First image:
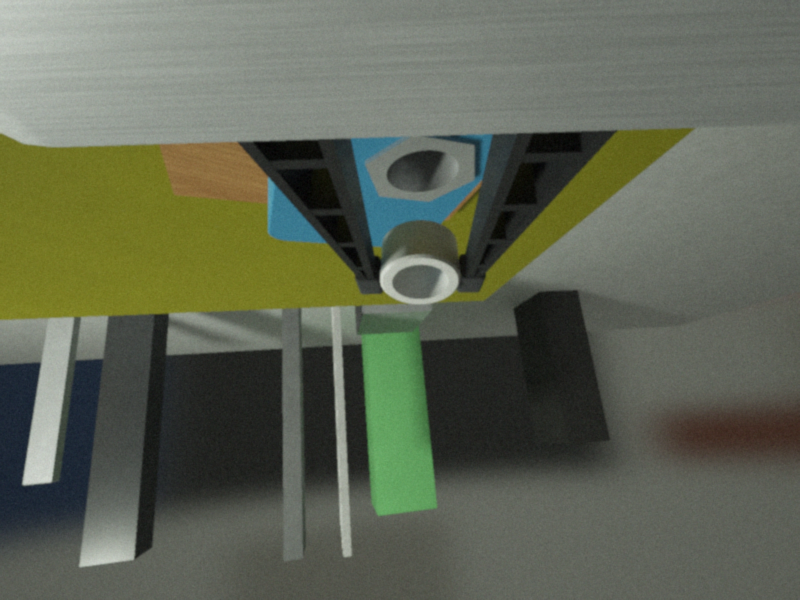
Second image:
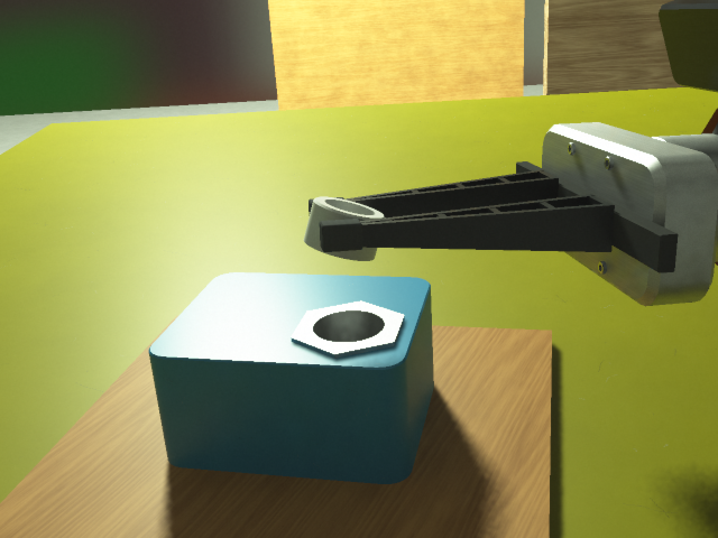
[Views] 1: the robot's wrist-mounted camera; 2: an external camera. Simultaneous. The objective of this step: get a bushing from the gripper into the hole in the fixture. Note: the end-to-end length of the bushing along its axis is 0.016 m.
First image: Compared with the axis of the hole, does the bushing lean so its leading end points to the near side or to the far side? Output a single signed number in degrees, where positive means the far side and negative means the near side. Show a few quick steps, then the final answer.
If it were straight, the bushing would be seen about 67° from end-on
It's seen about 48° from end-on
Its tail end leans 67 - 48 = 19° to the near side, so its leading end points to the far side
Answer: 19
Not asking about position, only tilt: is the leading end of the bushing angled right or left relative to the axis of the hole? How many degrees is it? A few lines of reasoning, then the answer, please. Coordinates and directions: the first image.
Leading end at (419,247)
10 mm back along its center line: (419,268)
If it were straight, that would be at (422,273)
The difference has a component of 1.5 px left
At about 2.79 px/mm, that's 1.5 / 2.79 = 0.5 mm
Its tail end leans asin(0.5 / 10) = 3° that way, so its leading end points right
Answer: 3° right
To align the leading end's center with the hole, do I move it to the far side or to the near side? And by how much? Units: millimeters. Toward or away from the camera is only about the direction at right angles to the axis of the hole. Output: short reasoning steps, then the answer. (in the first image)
The first image: leading end at (419,247), hole at (422,172)
The second image: leading end at (339,248), hole at (348,325)
Let g be the gap along the axis, d the offset away from the first image's camera, and s the offset to the right in the first image
s ≈ -4.3 mm
In the first image it looks 25.9 mm out along the axis: 0.84 g + 0.54 d + 0.01 s = 25.9
In the second image it looks -1.4 mm across the axis (right is positive): -0.98 d + 0.19 s = -1.4
Solving: g = 30.5 mm, d = 0.6 mm
Answer: 0.6 mm to the near side
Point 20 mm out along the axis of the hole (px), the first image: (428,219)
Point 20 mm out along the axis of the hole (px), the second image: (345,278)
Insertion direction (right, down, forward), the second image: [0.06, 0.92, 0.38]
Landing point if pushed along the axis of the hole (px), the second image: (344,321)
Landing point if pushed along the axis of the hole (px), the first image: (411,175)
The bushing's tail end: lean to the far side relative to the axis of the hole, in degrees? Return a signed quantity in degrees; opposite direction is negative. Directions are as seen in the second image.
7
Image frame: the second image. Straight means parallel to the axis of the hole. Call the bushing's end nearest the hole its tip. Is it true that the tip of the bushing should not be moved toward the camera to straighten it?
Yes
